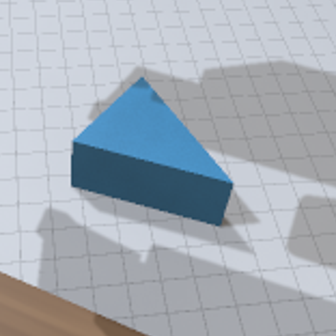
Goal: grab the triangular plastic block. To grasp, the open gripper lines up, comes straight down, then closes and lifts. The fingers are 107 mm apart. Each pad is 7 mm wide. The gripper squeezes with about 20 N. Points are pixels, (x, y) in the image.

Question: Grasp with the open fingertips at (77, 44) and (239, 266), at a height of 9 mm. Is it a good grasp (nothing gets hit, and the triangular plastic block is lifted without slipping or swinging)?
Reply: Yes.
